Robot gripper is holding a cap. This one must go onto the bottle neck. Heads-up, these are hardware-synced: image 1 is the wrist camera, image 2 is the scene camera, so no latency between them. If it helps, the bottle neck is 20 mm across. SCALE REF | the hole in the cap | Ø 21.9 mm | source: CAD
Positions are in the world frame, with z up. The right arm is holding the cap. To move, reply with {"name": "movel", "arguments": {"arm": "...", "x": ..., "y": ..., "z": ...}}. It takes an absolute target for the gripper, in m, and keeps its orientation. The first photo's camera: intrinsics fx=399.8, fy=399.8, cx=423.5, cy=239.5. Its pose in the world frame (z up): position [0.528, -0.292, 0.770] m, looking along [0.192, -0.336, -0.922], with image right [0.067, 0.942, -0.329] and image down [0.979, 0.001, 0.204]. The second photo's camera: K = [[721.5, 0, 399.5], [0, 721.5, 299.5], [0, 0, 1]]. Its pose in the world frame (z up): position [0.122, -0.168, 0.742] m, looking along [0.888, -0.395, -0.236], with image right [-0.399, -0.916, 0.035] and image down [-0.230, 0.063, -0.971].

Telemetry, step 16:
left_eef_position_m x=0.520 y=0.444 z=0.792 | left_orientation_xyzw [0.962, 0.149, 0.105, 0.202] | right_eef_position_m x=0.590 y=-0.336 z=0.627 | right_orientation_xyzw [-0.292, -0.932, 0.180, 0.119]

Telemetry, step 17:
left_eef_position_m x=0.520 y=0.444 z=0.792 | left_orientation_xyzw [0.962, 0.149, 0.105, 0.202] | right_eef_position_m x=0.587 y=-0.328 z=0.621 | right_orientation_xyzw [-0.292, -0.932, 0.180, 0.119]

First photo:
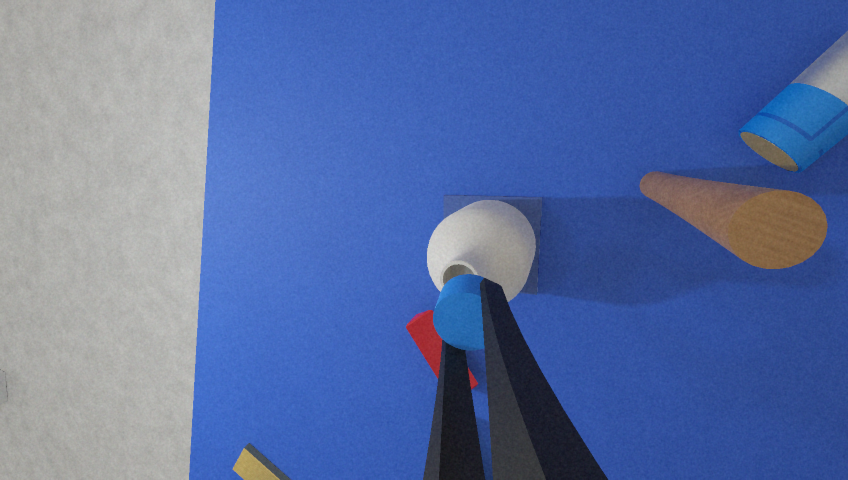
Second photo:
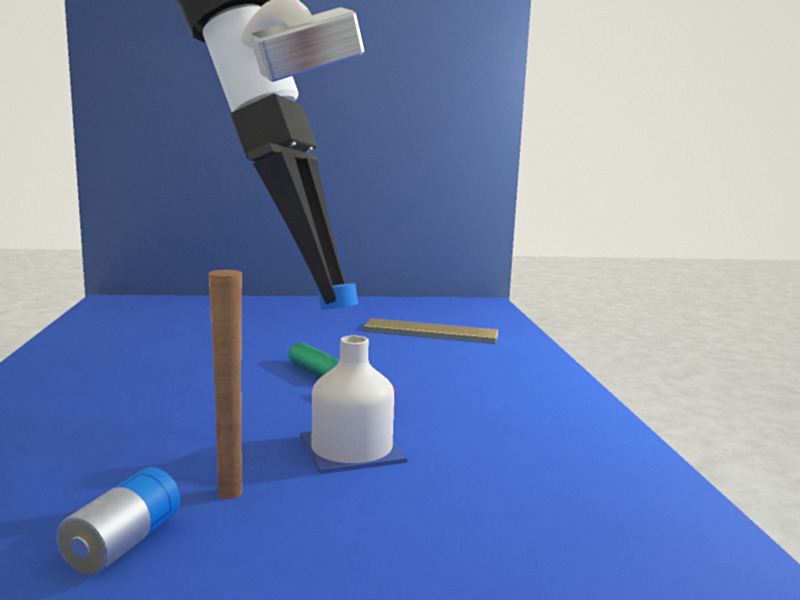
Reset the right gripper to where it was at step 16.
{"name": "movel", "arguments": {"arm": "right", "x": 0.590, "y": -0.336, "z": 0.627}}

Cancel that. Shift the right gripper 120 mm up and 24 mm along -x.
{"name": "movel", "arguments": {"arm": "right", "x": 0.563, "y": -0.328, "z": 0.741}}

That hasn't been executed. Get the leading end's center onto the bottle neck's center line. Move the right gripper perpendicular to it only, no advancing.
{"name": "movel", "arguments": {"arm": "right", "x": 0.586, "y": -0.339, "z": 0.621}}
